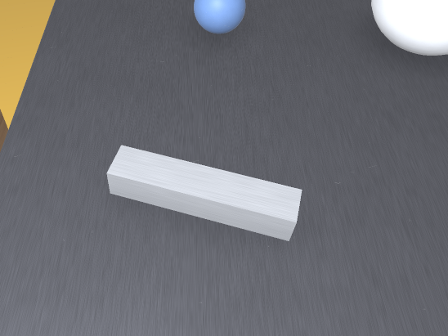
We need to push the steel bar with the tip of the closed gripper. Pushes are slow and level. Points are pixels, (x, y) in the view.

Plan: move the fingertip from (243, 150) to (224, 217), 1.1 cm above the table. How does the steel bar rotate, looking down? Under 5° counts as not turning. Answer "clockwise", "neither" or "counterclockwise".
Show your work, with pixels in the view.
In the view, it goes mostly down.
The center of mass is at (202, 191).
The push's line passes right of the center of mass.
Pushing down, right of the center of mass, turns it clockwise.
Answer: clockwise
